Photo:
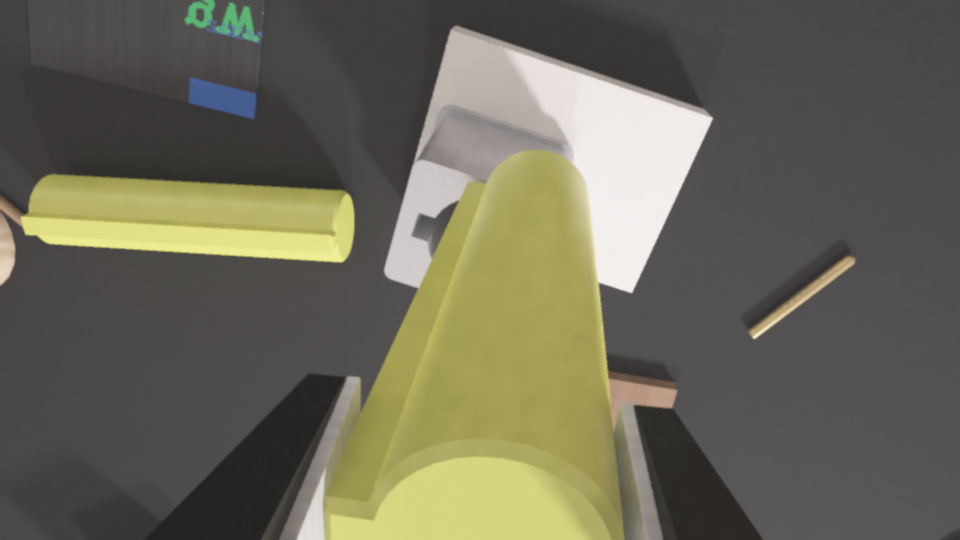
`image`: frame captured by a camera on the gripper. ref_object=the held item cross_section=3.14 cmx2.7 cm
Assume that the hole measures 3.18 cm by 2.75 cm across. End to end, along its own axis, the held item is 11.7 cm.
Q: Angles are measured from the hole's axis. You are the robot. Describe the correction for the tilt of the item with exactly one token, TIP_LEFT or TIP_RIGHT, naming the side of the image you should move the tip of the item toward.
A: TIP_LEFT
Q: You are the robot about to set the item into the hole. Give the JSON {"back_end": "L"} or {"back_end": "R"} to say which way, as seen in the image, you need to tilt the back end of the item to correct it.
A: {"back_end": "R"}
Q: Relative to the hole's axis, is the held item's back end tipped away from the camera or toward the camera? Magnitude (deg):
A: 1° toward
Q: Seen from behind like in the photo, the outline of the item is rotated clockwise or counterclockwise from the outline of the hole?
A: counterclockwise
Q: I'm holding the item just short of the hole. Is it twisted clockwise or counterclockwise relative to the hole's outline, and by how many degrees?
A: Counterclockwise, 13 degrees.
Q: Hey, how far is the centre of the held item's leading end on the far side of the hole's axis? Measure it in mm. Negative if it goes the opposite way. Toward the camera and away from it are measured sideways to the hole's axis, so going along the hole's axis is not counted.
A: -17.0
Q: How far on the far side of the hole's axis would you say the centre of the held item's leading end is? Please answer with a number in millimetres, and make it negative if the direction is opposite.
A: -17.0
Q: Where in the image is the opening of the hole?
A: (476, 244)
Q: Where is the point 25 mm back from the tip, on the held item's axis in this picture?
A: (531, 234)
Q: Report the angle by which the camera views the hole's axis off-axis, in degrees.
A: 23
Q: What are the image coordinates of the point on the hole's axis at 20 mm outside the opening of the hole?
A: (469, 275)
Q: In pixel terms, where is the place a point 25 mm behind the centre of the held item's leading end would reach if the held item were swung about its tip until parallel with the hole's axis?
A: (535, 236)
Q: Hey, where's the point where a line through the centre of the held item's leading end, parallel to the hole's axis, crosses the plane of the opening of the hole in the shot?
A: (536, 193)
